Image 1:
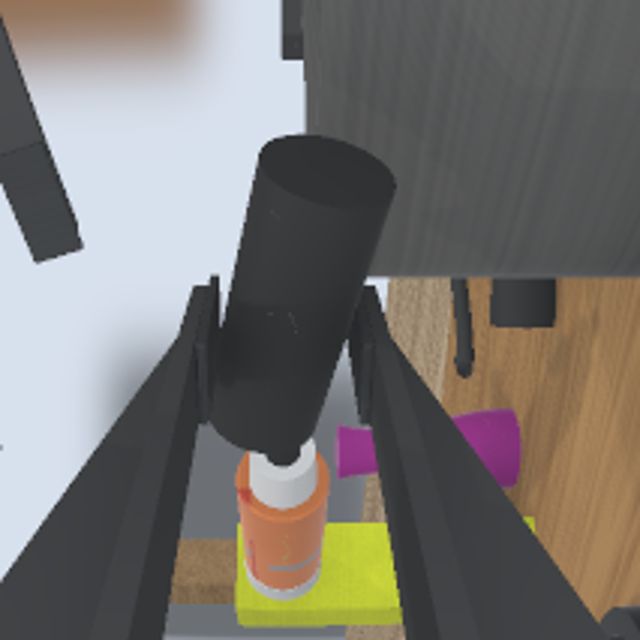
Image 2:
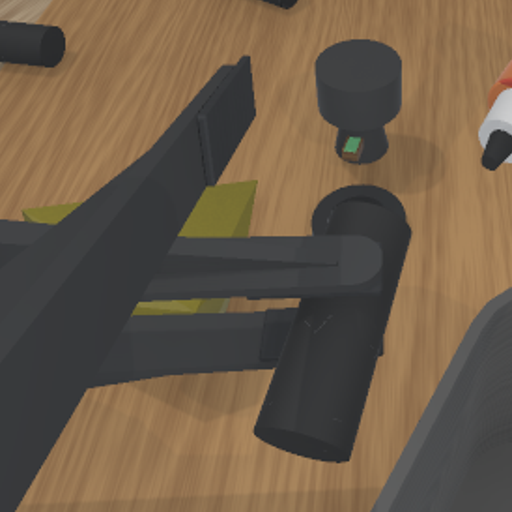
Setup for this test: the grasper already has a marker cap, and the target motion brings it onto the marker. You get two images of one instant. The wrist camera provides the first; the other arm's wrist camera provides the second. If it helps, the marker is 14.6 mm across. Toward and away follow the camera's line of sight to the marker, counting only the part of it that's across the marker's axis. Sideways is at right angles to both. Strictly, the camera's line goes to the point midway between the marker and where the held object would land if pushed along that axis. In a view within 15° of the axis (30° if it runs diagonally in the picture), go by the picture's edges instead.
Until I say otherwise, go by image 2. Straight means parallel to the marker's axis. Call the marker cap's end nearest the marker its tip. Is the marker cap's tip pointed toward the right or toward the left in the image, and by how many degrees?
Toward the left, 17°
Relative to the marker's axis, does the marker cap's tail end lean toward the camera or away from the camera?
Away
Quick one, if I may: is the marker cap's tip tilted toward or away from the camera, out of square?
Toward
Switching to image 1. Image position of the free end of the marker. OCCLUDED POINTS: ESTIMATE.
x=282, y=430
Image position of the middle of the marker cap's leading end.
x=261, y=412
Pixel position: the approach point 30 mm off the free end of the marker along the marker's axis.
x=282, y=343
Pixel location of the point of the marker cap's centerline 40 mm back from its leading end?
x=321, y=192
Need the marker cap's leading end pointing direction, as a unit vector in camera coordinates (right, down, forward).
[-0.21, 0.78, 0.59]
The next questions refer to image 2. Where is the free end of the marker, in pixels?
x=489, y=163
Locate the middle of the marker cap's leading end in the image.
x=372, y=223
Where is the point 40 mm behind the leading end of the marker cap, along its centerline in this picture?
x=308, y=424
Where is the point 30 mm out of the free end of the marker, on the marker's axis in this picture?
x=430, y=254
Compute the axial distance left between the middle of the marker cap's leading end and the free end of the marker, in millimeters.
30.9 mm
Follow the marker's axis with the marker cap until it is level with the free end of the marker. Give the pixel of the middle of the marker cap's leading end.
x=438, y=134
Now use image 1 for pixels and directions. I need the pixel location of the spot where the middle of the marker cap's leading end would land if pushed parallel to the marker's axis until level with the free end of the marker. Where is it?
x=265, y=494
